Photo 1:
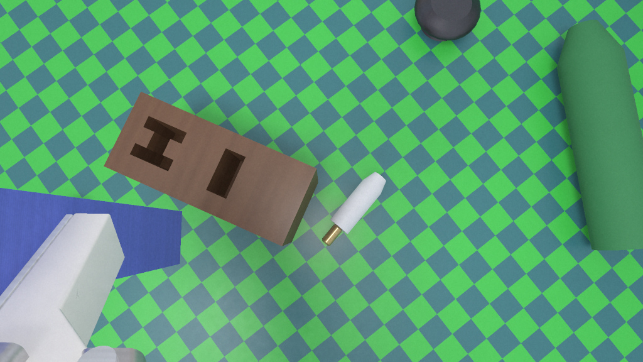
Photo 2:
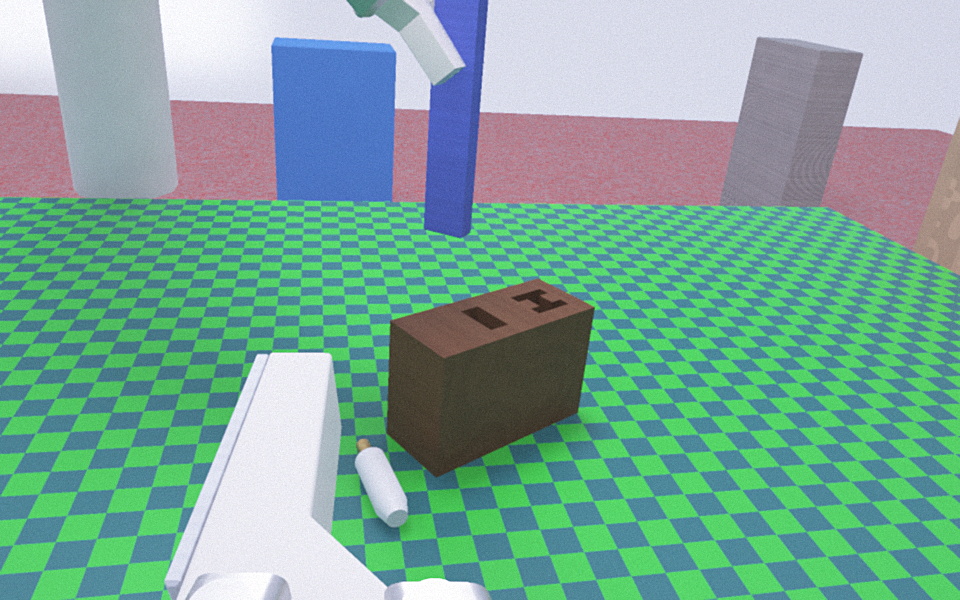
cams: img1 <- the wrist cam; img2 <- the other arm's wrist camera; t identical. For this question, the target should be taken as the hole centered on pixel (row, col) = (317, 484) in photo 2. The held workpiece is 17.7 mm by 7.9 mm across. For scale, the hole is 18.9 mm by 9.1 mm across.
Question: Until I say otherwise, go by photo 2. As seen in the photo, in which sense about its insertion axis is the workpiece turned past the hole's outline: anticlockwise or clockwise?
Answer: anticlockwise
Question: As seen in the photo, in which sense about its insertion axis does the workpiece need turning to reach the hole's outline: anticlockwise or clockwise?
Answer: clockwise
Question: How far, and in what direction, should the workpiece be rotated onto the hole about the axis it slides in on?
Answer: 24 degrees clockwise
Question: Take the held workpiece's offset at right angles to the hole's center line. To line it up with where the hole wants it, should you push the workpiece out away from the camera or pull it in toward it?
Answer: Pull in
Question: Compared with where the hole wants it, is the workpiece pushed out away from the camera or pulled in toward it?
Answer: Pushed out
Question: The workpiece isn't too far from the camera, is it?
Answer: Yes, it is.
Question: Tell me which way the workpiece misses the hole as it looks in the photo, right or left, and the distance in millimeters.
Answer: Left, 17.7 millimeters
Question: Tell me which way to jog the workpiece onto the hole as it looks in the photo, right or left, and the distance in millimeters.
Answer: Right, 17.7 millimeters
